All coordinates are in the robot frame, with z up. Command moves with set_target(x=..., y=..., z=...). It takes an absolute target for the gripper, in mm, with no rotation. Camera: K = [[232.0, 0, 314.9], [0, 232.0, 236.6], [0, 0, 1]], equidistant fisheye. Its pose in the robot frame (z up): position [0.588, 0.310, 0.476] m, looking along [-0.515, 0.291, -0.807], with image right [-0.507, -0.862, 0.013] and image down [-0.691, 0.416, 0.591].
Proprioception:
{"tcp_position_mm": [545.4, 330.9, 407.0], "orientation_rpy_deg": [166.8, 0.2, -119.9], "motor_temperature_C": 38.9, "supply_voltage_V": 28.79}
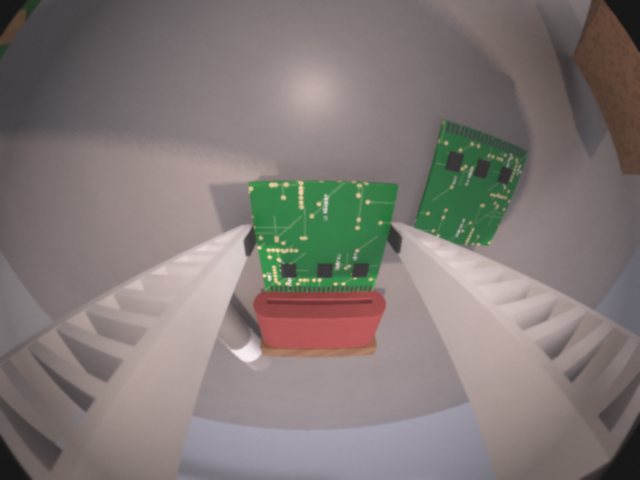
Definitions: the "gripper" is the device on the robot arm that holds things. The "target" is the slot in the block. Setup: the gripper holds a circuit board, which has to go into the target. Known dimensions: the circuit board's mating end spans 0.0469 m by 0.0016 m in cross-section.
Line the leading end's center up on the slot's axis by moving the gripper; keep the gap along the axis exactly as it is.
set_target(x=545.4, y=330.9, z=407.4)

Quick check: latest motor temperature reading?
38.9 C
